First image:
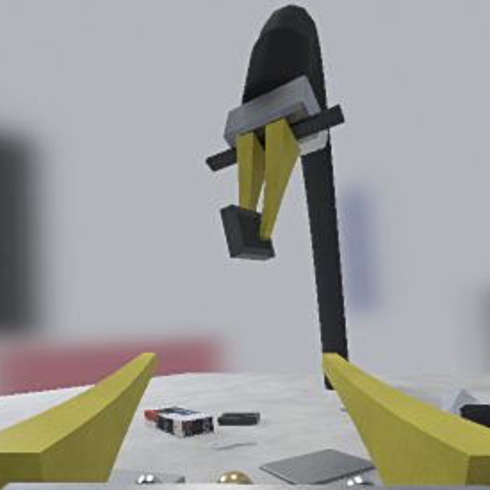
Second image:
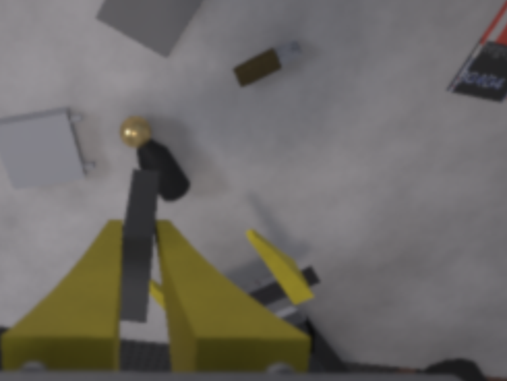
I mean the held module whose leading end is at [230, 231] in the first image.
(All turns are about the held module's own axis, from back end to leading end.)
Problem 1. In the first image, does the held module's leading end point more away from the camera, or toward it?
toward
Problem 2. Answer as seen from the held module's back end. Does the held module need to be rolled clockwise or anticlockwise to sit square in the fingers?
anticlockwise
